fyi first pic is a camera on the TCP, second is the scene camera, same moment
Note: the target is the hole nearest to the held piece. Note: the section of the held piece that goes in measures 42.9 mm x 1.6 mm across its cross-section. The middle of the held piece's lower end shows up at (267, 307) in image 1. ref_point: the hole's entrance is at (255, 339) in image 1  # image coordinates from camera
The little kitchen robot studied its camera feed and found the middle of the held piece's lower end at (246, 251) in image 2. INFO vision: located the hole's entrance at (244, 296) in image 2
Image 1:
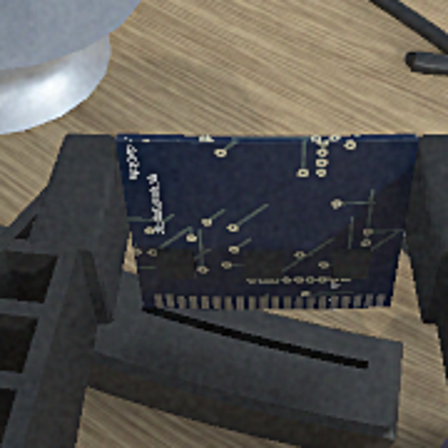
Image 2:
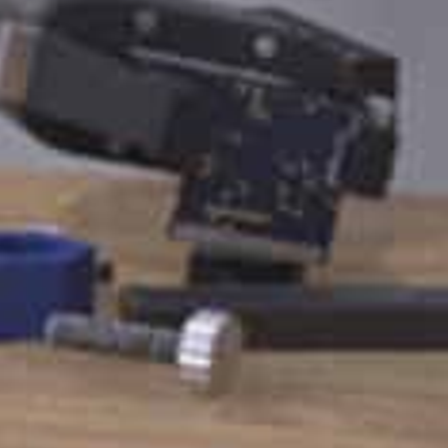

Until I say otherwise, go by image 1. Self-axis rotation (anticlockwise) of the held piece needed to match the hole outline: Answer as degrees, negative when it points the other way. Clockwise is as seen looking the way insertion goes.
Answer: -10
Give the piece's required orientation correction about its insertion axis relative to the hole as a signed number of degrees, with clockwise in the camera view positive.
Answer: 10°
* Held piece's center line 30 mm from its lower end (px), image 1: (267, 186)
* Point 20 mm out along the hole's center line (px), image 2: (248, 215)
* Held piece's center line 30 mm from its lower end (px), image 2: (277, 132)
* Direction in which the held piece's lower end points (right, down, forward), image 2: [-0.24, 0.95, 0.21]
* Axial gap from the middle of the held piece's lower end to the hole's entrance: 11.2 mm
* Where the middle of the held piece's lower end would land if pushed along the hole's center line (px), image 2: (245, 296)
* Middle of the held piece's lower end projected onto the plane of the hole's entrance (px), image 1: (254, 339)
